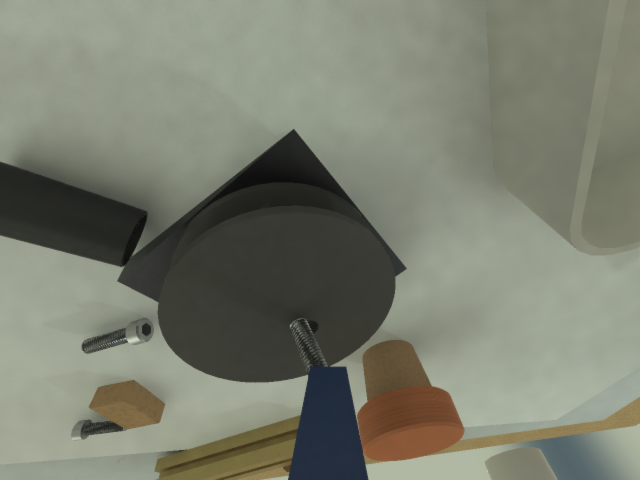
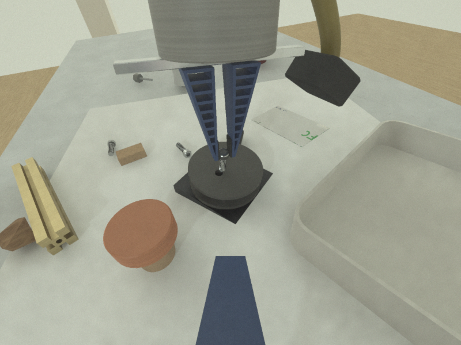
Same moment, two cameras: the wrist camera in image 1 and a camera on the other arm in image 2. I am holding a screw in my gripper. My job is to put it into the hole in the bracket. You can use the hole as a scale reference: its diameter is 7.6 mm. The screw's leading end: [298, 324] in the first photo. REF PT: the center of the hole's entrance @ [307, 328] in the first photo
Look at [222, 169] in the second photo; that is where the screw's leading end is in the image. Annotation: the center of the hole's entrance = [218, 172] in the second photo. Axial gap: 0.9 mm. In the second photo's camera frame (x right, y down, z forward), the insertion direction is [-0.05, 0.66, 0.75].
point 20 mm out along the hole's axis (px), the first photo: [320, 388]
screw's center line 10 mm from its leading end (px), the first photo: [309, 351]
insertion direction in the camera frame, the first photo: [-0.24, -0.53, 0.81]
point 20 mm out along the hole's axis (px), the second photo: [219, 157]
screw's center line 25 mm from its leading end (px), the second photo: [223, 152]
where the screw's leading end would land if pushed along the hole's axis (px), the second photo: [222, 169]
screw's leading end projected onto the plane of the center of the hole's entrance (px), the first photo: [297, 321]
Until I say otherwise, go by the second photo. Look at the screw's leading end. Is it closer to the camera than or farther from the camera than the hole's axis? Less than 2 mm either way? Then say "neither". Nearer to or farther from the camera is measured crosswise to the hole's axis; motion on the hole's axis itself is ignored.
farther
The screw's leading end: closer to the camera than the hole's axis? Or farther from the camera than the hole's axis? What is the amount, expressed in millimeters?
farther, 4.0 mm
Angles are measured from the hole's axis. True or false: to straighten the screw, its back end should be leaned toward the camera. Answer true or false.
false
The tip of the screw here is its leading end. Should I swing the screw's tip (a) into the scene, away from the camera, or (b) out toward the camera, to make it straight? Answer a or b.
b
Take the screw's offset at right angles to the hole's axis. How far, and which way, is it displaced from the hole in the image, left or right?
2.9 mm right
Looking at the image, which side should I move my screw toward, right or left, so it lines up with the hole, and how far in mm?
Left, 2.9 mm
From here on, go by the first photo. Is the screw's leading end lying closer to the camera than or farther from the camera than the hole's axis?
closer
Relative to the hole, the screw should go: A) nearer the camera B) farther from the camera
B
